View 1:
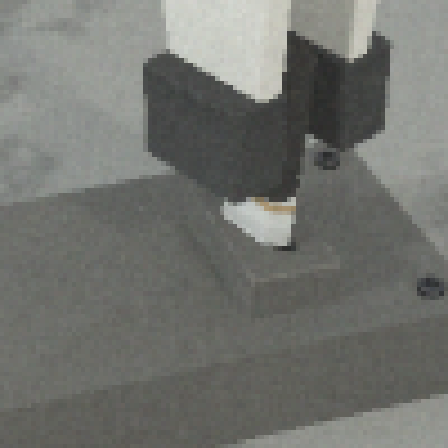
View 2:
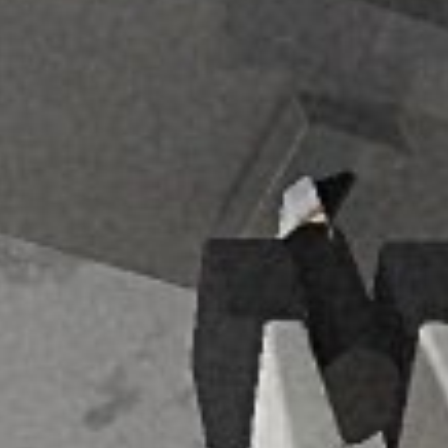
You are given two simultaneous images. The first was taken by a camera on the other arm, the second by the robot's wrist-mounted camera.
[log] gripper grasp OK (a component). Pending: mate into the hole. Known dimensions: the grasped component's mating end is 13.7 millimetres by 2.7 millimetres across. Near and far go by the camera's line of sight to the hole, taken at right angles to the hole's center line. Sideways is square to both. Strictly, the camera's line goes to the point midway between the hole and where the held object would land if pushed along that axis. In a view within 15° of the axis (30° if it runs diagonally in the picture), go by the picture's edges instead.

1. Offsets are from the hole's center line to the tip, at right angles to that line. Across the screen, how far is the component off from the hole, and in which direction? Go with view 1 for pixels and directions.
2.0 mm to the left

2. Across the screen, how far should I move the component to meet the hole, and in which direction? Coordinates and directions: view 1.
2.0 mm to the right

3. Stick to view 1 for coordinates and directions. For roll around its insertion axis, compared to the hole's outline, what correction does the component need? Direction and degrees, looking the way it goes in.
Clockwise 20°

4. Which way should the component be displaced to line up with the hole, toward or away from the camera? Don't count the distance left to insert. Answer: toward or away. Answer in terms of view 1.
away
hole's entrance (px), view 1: (264, 223)
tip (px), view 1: (249, 226)
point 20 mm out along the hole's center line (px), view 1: (273, 103)
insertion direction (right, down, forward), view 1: [0.01, 0.77, 0.63]
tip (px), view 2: (291, 219)
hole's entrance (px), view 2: (312, 218)
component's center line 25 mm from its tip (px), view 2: (344, 369)
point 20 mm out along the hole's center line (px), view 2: (351, 330)
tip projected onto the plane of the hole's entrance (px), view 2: (290, 217)
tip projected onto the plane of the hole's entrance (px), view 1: (249, 229)
